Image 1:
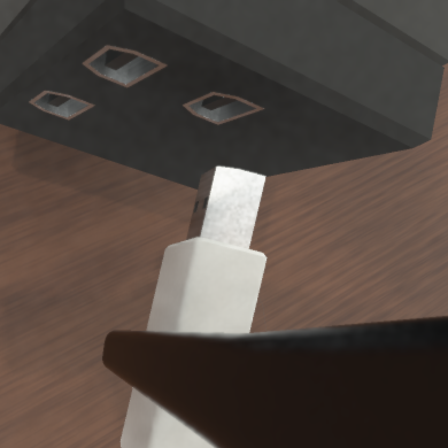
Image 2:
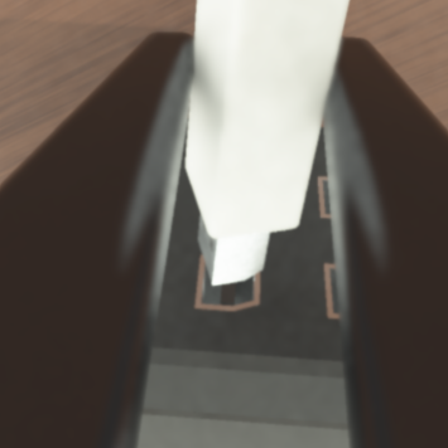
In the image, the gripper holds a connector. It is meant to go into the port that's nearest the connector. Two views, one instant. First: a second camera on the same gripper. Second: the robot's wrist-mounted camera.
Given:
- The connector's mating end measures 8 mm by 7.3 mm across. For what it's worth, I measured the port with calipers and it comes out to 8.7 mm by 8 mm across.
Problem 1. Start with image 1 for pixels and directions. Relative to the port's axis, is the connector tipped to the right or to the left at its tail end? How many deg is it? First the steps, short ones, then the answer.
Tip at (230,175)
30 mm back along its center line: (187,361)
If it were straight, that would be at (196,362)
The difference has a component of 9.5 px to the left
At about 6.67 px/mm, that's 9.5 / 6.67 = 1.4 mm
Its tail end leans asin(1.4 / 30) = 3° that way, so its tip points to the right
=> left, 3 degrees
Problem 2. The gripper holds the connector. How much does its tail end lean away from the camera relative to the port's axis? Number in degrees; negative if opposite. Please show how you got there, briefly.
If it were straight, the connector would be seen about 73° from end-on
It's seen about 72° from end-on
Its tail end leans 73 - 72 = 1° nearer to the camera, so its tip points further from the camera
=> -1
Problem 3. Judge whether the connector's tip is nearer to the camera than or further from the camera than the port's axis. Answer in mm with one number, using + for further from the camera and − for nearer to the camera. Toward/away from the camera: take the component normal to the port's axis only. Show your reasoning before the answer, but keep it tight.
Image 1: tip at (230,175), port at (219,107)
Image 2: tip at (230,259), port at (228,282)
Let g be the gap along the axis, d the offset away from image 1's camera, and s the offset to the right in image 1
s ≈ 3.6 mm
In image 1 it looks 9.6 mm out along the axis: 0.92 g + 0.39 d - 0.01 s = 9.6
In image 2 it looks 0.0 mm across the axis (right is positive): -0.66 d - 0.75 s = 0.0
Solving: g = 12.2 mm, d = -4.1 mm
=> -4.1
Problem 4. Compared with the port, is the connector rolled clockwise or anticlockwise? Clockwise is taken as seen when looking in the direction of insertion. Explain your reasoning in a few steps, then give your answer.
Across its tip, its midline runs from (209,169) to (252,181)
Matched to the port, that would run from (213,167) to (247,182)
So it's rolled about 19° anticlockwise
=> anticlockwise
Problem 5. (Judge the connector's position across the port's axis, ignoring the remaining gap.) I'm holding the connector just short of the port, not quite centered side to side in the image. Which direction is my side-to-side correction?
Leftward.
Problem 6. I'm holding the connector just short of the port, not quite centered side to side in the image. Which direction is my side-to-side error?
Rightward.
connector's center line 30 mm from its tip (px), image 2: (256,78)
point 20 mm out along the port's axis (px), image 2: (235,190)
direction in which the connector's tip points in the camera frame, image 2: [-0.08, 0.78, 0.63]
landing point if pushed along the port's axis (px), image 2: (227,312)
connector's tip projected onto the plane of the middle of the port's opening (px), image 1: (244,98)
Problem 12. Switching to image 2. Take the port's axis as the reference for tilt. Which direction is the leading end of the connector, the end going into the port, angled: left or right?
left
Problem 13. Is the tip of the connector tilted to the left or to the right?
The tip is tilted to the left.
